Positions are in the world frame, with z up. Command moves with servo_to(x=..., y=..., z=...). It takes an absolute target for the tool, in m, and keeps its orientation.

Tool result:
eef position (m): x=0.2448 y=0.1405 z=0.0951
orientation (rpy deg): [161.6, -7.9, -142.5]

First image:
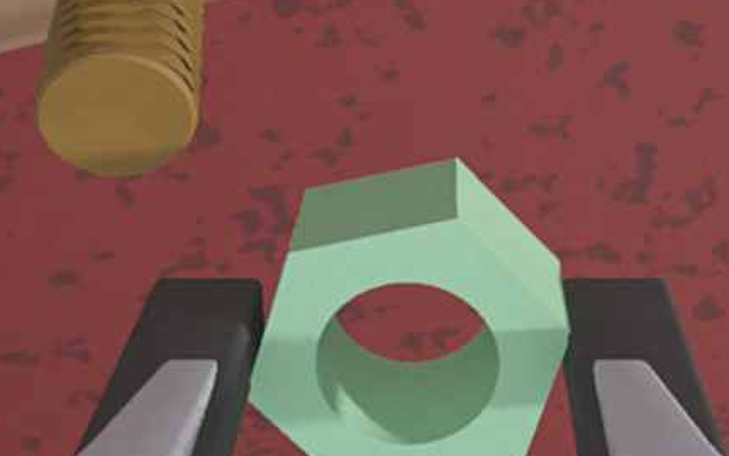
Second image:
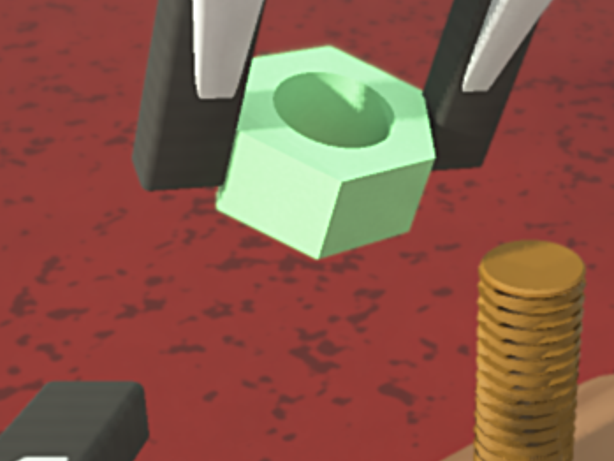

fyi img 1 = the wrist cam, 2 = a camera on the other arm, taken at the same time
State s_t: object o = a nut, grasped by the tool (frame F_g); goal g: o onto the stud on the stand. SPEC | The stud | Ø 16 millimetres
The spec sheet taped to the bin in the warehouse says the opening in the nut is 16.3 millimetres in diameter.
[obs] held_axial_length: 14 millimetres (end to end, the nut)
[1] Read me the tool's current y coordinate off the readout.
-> 0.1405 m
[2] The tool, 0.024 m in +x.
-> servo_to(x=0.2688, y=0.1405, z=0.0951)
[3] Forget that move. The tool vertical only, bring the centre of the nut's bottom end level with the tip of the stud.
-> servo_to(x=0.2448, y=0.1405, z=0.0830)
